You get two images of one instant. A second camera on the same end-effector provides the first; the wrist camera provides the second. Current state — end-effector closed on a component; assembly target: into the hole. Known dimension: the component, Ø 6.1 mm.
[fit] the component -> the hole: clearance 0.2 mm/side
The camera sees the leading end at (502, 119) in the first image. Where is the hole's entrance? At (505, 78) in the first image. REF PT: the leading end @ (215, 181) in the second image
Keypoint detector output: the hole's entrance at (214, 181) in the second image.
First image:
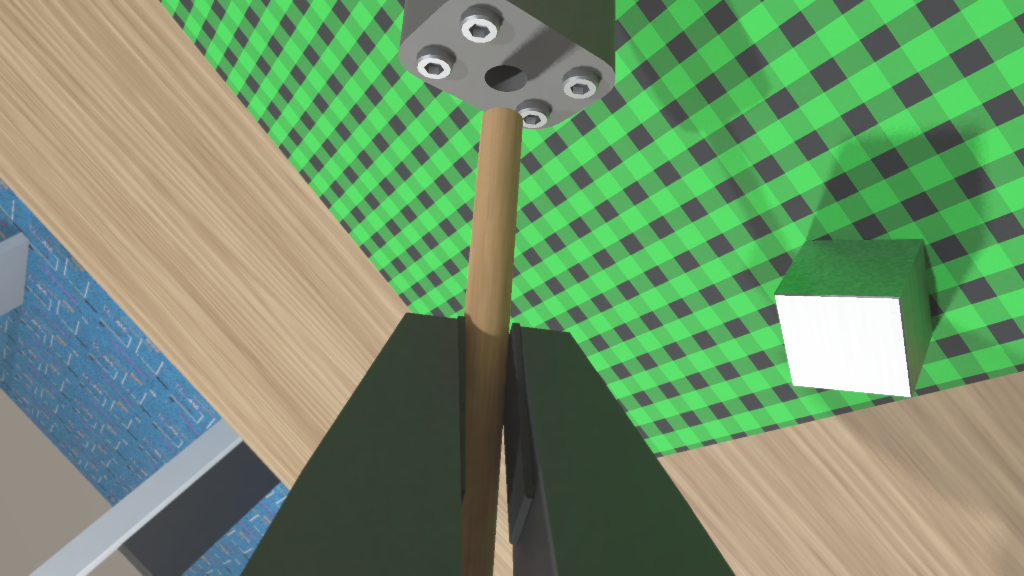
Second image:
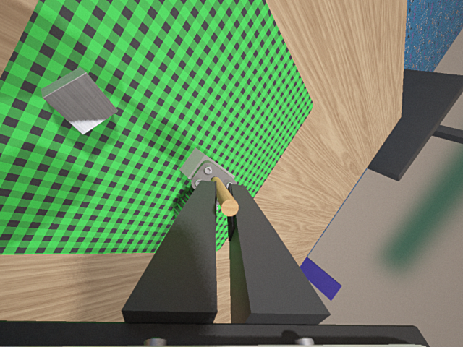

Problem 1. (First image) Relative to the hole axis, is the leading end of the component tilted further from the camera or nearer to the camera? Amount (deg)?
0°
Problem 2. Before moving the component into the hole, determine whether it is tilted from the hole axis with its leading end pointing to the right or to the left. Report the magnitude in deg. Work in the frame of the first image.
Right, 1°
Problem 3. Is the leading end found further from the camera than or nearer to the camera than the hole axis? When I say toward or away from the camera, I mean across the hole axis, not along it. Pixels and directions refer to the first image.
Further
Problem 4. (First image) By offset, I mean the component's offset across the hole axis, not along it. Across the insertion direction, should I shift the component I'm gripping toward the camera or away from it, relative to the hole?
I should shift it toward the camera.
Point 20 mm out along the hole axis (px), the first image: (498, 197)
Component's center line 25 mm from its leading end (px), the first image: (490, 276)
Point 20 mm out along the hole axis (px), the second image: (216, 185)
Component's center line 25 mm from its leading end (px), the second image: (219, 188)
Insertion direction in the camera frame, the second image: [-0.13, -0.11, 0.99]
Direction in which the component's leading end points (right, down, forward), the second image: [-0.14, -0.11, 0.98]
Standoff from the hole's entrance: 7 mm
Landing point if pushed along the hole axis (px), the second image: (215, 180)
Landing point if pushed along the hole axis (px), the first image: (504, 81)
